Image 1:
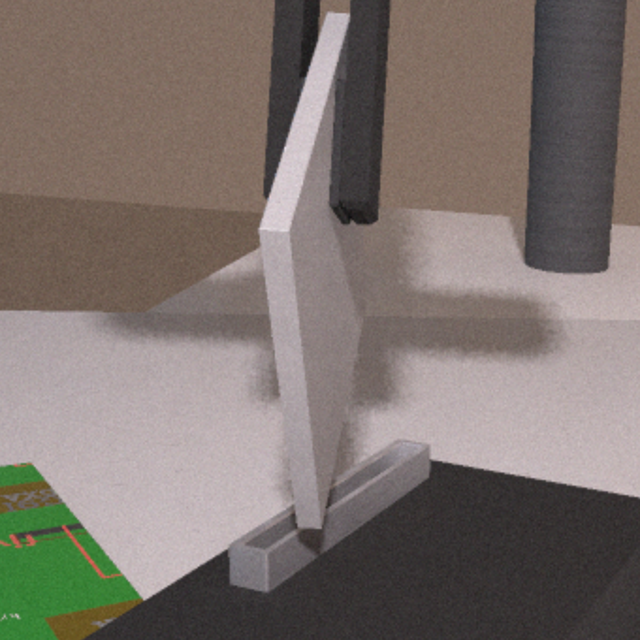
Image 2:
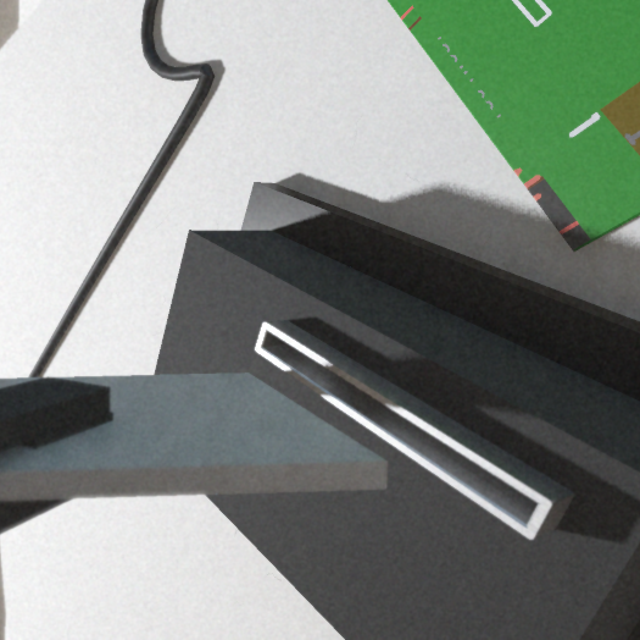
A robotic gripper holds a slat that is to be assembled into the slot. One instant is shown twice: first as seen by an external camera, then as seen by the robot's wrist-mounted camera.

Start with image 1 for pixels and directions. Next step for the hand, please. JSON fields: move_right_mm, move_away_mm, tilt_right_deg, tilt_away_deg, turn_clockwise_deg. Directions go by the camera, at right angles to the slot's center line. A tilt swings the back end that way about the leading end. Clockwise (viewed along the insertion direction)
{"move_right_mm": 1.1, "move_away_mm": 2.1, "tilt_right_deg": 4, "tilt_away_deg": 27, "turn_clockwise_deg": 20}
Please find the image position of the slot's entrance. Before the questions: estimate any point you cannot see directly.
[341, 489]
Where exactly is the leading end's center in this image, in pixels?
[335, 403]
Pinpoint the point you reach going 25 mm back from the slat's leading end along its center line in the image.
[326, 296]
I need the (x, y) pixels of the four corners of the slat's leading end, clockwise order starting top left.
[347, 298], [367, 300], [321, 529], [297, 528]
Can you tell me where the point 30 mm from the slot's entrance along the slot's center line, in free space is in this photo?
[342, 333]
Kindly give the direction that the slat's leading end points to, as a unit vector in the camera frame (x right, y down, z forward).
[-0.08, 0.70, 0.71]
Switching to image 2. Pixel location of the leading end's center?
[301, 416]
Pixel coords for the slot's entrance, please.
[372, 410]
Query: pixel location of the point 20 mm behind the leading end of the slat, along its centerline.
[192, 419]
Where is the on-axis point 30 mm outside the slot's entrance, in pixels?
[260, 434]
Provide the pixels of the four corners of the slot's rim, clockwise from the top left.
[266, 330], [537, 504], [525, 525], [261, 347]
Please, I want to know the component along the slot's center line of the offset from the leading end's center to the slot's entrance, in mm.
17
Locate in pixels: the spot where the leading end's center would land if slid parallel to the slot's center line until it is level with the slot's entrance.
[362, 403]
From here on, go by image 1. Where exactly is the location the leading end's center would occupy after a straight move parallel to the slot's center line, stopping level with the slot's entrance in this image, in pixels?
[335, 493]
